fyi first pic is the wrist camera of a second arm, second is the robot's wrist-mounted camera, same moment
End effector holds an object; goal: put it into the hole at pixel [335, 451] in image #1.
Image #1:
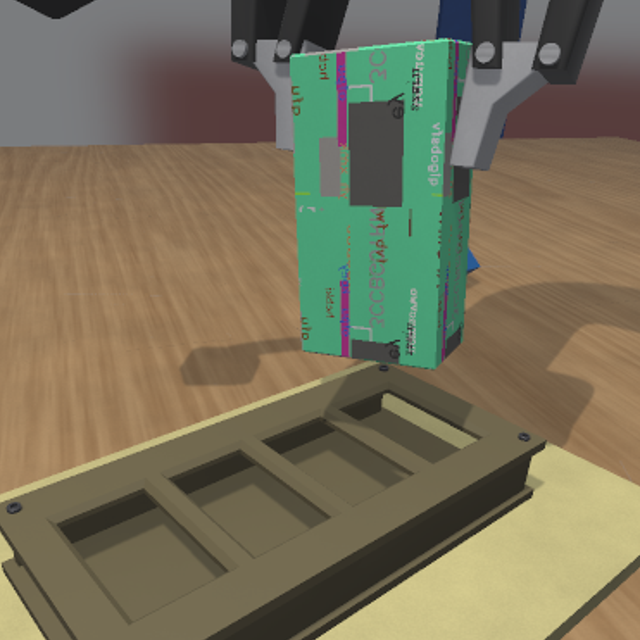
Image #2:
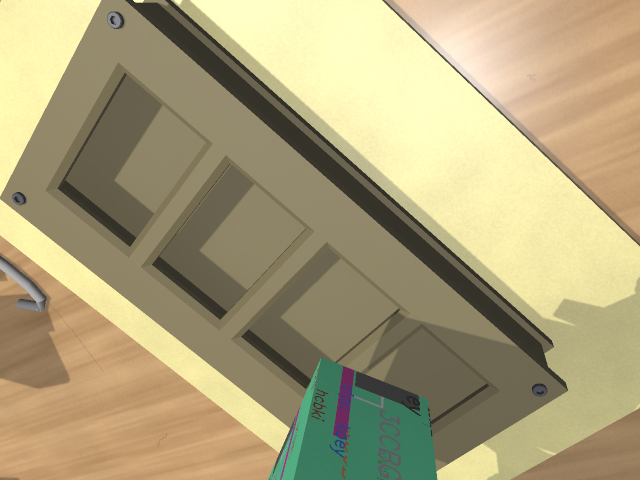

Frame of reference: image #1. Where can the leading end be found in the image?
(382, 347)
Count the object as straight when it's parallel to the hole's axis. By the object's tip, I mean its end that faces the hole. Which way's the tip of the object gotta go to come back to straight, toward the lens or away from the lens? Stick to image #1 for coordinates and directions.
Away
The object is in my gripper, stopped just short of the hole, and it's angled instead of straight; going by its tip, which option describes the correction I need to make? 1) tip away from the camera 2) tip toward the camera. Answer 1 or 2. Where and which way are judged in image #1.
1
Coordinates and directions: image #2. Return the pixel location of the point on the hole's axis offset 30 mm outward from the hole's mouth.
(289, 394)
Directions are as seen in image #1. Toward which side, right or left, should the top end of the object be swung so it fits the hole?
right
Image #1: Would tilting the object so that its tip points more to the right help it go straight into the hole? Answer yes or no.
no
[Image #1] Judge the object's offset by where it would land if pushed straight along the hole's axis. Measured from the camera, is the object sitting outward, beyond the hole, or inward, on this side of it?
Outward
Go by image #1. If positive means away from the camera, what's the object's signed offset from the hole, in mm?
+13.3 mm
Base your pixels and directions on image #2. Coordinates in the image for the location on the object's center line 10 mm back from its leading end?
(337, 474)
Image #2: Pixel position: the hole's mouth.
(315, 327)
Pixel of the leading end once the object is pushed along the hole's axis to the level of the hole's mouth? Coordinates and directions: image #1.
(372, 434)
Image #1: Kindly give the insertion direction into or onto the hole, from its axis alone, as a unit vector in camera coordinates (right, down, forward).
[-0.03, 0.88, 0.48]
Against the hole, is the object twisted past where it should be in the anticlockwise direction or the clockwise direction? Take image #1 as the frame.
anticlockwise
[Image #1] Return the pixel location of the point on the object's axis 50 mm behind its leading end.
(383, 185)
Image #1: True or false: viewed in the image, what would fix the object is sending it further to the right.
False
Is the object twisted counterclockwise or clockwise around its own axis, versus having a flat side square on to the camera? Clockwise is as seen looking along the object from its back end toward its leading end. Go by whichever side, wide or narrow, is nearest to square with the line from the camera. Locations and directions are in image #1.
Clockwise
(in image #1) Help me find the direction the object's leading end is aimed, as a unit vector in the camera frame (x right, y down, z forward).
[0.05, 0.92, 0.39]
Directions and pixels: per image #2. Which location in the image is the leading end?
(341, 444)
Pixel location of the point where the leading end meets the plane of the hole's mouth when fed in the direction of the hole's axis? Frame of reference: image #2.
(359, 363)
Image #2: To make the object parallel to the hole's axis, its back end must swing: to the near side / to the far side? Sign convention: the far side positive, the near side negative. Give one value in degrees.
6
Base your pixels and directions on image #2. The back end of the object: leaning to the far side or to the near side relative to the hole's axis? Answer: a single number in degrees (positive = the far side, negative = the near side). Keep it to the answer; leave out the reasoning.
-6
